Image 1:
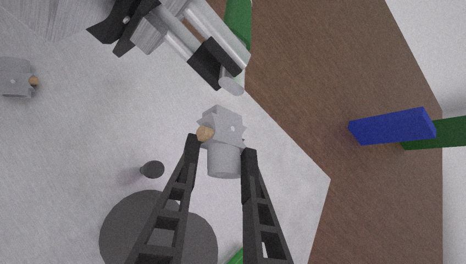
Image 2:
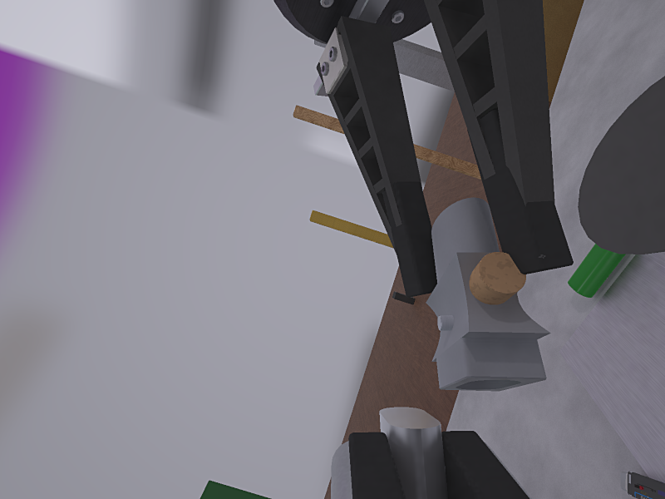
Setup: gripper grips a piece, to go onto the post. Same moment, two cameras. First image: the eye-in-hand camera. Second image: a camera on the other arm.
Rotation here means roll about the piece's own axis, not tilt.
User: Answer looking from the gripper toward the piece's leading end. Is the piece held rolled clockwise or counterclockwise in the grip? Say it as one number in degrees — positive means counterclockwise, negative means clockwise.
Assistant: -26.6
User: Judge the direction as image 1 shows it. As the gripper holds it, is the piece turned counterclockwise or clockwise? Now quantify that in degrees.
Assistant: Clockwise, 26.6°
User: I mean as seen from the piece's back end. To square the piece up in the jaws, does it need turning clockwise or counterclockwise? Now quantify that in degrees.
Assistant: Counterclockwise, 26.6°
